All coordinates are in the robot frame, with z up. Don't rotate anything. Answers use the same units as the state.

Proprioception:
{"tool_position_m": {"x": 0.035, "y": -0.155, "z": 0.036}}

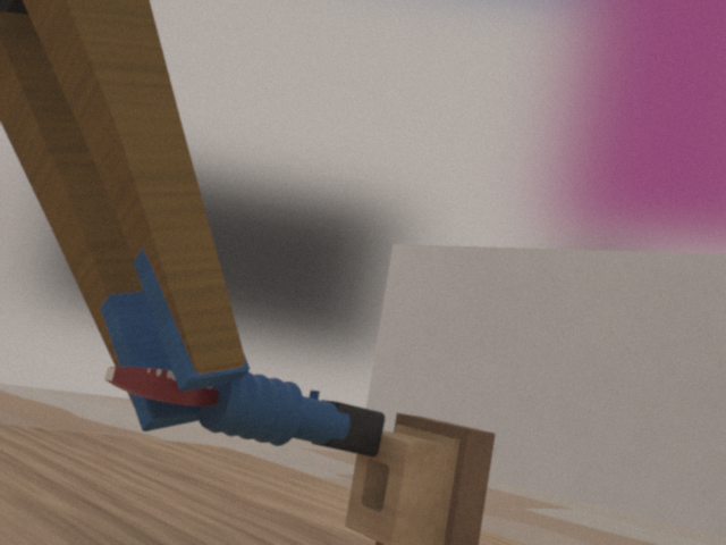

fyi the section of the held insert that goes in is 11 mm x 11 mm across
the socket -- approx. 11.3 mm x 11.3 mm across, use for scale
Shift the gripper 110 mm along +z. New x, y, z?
{"x": 0.035, "y": -0.155, "z": 0.146}
